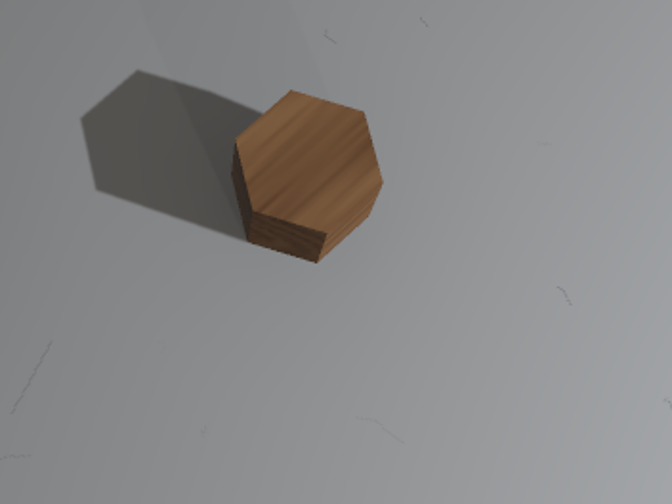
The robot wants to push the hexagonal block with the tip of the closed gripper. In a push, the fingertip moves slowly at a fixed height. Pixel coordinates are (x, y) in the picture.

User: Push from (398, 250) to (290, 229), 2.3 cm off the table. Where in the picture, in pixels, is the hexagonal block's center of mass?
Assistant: (304, 178)

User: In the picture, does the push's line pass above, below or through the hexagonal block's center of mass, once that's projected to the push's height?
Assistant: Below it

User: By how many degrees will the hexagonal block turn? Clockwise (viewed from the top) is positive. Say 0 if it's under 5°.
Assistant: 31
